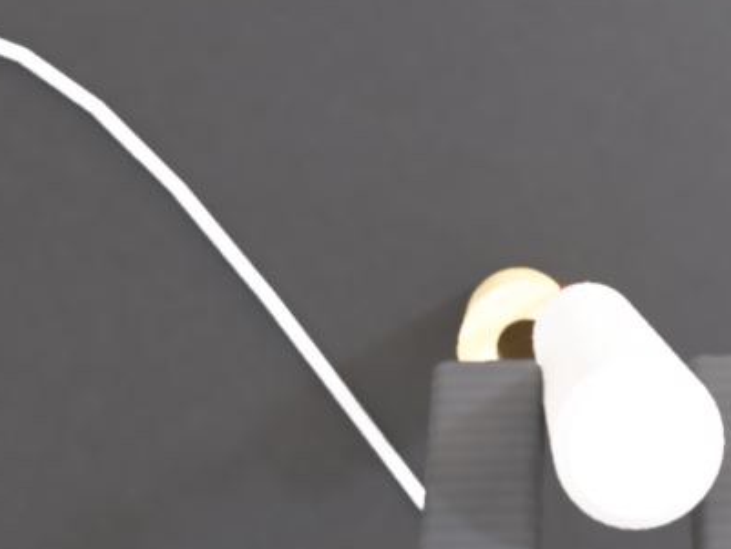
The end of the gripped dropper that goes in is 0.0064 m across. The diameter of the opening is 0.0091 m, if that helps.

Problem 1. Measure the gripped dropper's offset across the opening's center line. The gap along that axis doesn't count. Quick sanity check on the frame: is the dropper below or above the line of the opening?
Above

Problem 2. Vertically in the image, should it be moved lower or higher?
Lower

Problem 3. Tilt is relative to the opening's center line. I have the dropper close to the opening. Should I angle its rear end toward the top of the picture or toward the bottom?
Top

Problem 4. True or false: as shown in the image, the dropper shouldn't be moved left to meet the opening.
False
